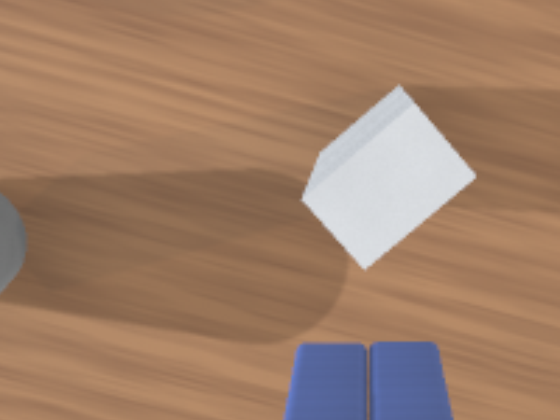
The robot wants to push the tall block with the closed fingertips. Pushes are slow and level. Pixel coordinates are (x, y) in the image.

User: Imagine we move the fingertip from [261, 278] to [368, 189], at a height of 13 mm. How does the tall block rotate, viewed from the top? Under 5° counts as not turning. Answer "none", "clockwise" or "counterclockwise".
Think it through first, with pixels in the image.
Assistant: In the image, it goes mostly right.
The center of mass is at [384, 162]. Projected to the push's height, it's at [382, 149].
The push's line passes below the center of mass.
Pushing right, below the center of mass, turns it counterclockwise.
Answer: counterclockwise
